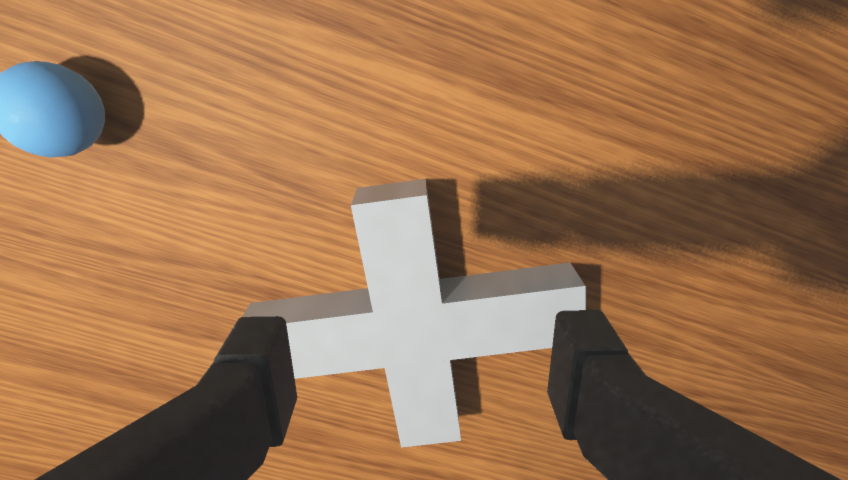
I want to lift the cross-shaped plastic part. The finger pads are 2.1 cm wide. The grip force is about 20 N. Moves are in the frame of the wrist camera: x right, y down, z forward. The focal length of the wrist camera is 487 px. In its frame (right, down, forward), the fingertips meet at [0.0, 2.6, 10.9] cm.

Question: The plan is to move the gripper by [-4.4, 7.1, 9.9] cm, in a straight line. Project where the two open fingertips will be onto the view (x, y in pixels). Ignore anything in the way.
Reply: [252, 469] and [388, 466]

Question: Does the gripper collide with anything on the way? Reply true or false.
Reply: false

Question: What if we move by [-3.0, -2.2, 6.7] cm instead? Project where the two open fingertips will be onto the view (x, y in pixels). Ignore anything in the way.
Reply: [260, 253] and [420, 250]

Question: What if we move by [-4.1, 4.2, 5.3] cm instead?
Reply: [213, 447] and [387, 443]

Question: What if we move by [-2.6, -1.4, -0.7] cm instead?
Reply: [162, 300] and [438, 295]
